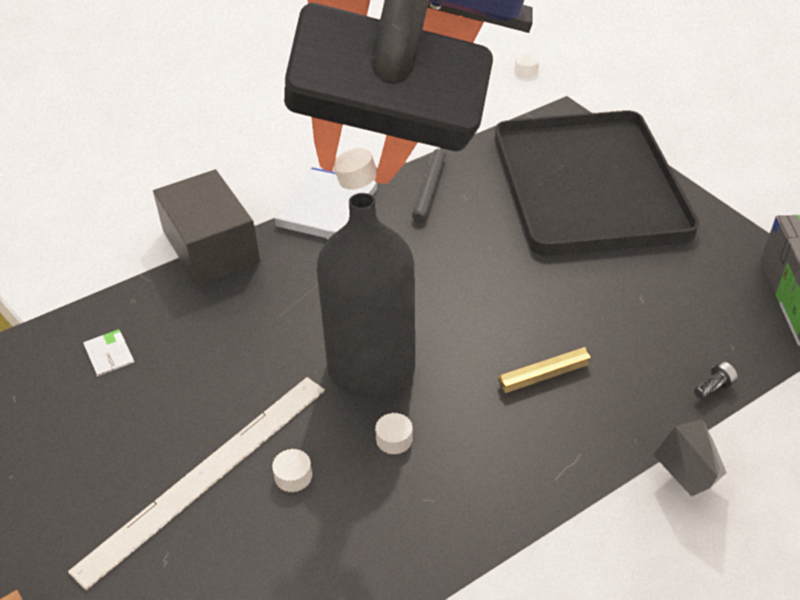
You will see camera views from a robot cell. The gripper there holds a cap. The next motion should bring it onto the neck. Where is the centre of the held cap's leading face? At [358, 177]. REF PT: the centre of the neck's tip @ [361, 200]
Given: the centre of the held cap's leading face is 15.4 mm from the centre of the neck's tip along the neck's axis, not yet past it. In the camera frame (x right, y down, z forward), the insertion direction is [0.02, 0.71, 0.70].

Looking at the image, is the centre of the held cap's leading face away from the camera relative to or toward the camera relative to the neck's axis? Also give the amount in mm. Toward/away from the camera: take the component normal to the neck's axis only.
1 mm away

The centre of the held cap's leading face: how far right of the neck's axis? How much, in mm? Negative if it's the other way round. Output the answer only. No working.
-1

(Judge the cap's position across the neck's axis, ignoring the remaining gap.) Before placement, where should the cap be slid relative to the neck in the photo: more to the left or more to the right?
It should be slid more to the right.

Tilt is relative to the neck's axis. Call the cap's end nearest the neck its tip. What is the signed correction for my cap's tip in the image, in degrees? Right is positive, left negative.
-13.7°

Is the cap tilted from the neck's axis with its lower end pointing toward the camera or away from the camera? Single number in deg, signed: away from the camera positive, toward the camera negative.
-3.6

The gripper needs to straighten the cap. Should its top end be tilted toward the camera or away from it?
toward
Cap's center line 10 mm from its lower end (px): [353, 162]
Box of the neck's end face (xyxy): [348, 192, 375, 209]
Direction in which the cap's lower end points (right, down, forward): [0.26, 0.72, 0.65]
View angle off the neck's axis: 51.3°
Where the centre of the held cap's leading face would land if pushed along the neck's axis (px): [359, 199]
